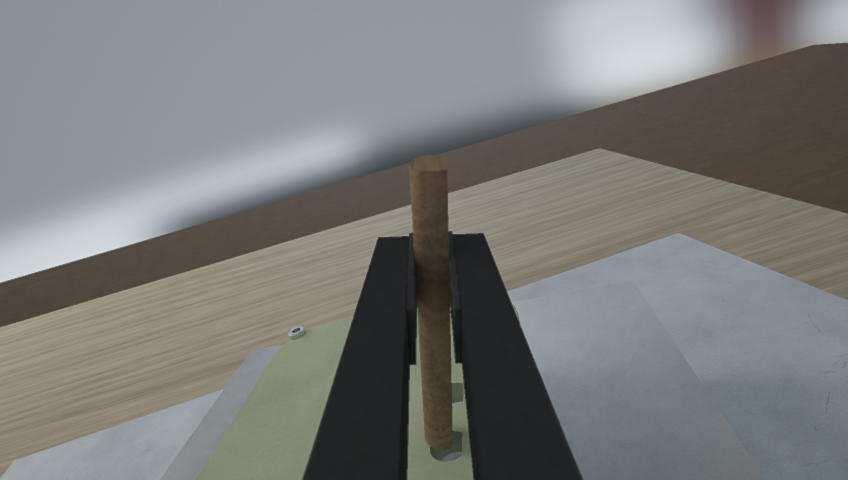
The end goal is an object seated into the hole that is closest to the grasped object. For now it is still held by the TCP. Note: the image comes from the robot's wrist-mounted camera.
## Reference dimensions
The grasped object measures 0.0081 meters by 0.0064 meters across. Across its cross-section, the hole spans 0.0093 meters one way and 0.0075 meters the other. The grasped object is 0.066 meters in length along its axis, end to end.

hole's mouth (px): (449, 445)
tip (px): (442, 435)
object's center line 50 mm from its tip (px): (435, 245)
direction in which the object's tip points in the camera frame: [0.04, 0.88, 0.47]
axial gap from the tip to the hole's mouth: 1.1 mm
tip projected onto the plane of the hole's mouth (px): (443, 439)

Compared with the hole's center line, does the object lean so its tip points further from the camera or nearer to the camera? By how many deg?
further, 10°

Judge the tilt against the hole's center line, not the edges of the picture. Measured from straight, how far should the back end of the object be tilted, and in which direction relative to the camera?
10°, away from the camera

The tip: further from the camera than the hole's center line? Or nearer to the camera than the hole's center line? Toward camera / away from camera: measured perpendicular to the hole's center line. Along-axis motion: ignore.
further

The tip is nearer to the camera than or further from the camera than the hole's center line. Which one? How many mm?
further, 2.8 mm

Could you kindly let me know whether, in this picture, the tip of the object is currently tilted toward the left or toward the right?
The tip is tilted toward the left.

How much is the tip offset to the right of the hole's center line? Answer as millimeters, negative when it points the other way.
-0.9

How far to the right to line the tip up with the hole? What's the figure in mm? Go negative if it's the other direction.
+0.9
